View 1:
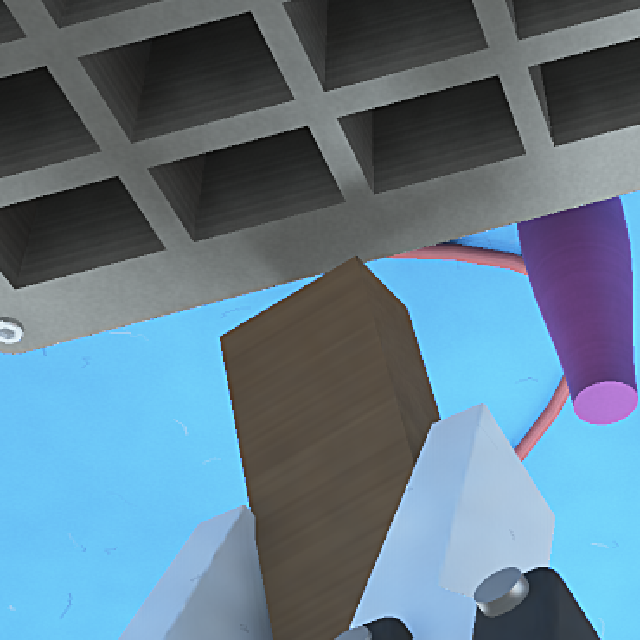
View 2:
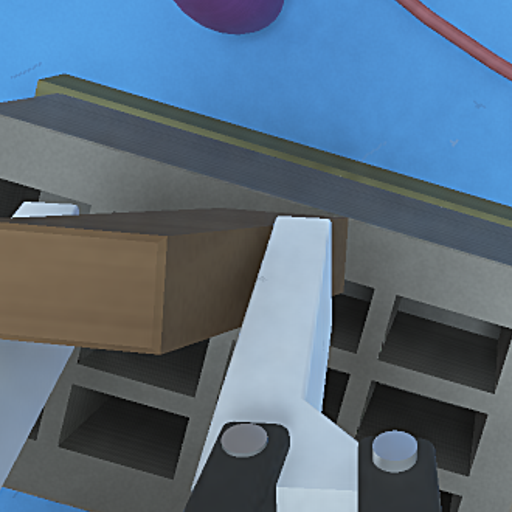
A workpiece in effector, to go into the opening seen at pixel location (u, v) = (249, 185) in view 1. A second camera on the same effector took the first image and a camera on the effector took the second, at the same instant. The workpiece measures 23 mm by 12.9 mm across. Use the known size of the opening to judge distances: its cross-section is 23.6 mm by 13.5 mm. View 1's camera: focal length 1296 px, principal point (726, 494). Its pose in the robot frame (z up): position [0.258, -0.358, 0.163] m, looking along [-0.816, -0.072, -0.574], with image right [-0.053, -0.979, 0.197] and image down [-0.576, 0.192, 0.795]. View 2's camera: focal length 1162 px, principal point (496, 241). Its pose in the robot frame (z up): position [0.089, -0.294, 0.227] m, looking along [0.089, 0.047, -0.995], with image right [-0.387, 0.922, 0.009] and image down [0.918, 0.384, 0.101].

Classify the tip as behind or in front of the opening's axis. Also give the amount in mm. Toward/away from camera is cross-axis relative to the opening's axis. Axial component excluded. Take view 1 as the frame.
10 mm behind

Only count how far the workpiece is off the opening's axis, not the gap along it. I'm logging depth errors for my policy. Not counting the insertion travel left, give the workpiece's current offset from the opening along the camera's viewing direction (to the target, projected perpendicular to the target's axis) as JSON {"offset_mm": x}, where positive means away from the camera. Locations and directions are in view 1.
{"offset_mm": 10}

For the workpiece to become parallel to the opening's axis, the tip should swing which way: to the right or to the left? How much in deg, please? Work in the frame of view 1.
10° right

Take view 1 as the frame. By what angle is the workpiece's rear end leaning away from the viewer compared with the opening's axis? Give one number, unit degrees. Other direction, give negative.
1

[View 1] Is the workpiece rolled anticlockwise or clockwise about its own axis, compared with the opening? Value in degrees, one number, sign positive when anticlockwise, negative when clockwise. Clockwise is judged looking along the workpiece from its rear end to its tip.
13

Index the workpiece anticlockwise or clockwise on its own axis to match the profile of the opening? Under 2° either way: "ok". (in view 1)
Clockwise

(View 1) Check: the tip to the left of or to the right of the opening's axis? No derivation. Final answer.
Right

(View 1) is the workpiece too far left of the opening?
no
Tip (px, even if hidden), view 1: (314, 318)
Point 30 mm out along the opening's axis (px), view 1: (236, 320)
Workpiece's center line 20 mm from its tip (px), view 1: (338, 418)
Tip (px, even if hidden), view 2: (283, 249)
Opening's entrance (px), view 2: (306, 303)
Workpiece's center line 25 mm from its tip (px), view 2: (232, 258)
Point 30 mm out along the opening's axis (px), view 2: (273, 347)
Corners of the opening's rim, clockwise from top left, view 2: (255, 253), (375, 288), (356, 353), (238, 319)
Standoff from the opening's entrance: 17 mm
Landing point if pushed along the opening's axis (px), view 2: (300, 232)
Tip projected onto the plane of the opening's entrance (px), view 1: (317, 247)
